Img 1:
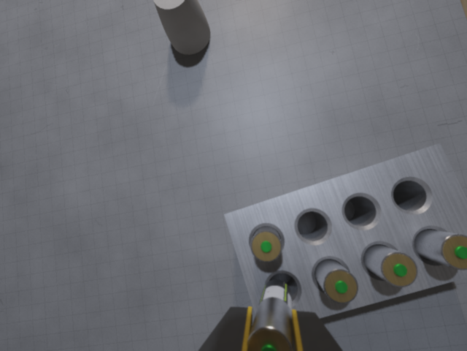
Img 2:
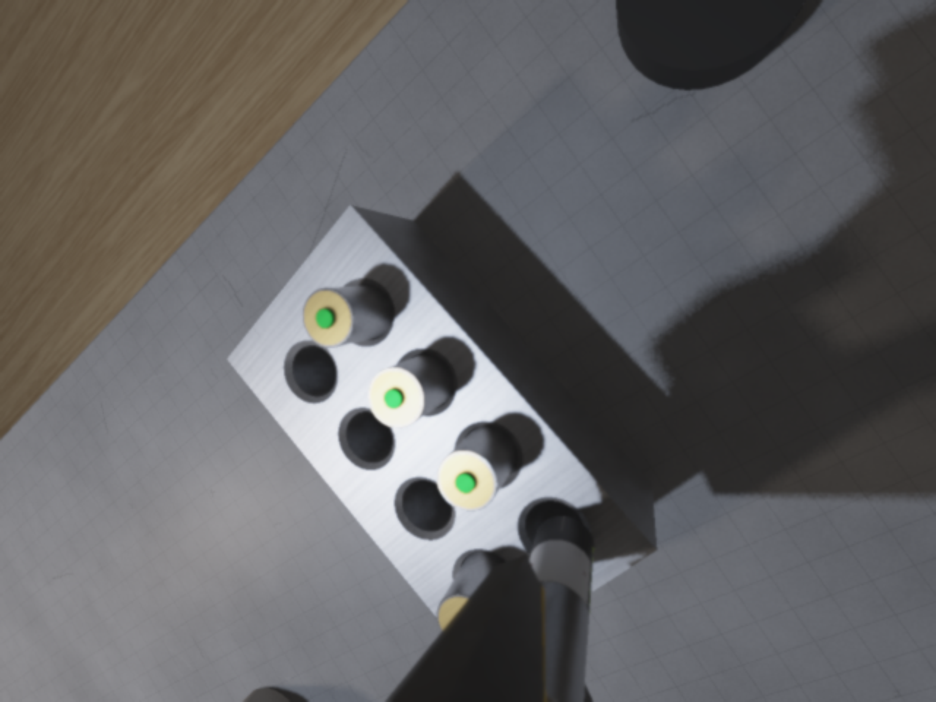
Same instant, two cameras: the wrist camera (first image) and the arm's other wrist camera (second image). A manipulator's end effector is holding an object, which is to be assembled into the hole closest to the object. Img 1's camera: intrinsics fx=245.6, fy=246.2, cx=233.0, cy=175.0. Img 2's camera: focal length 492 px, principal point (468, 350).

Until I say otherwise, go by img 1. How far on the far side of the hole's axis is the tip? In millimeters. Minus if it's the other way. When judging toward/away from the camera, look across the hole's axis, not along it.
2
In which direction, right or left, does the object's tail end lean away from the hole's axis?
Left
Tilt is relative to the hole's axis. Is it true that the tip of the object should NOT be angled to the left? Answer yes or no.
no
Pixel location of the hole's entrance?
(282, 289)
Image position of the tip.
(277, 293)
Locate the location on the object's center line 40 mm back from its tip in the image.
(271, 335)
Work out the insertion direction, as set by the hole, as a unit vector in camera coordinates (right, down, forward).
[0.14, 0.12, 0.98]
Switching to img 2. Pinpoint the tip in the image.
(564, 541)
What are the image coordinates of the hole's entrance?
(553, 531)
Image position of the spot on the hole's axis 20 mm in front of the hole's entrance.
(538, 578)
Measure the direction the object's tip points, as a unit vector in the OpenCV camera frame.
[0.28, -0.22, 0.93]
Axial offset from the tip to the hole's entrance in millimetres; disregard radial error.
1 mm
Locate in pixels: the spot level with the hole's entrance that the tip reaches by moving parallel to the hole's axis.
(565, 540)
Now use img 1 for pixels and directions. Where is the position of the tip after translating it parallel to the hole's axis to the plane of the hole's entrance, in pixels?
(277, 293)
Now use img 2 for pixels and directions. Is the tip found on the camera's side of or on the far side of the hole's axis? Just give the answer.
Far side
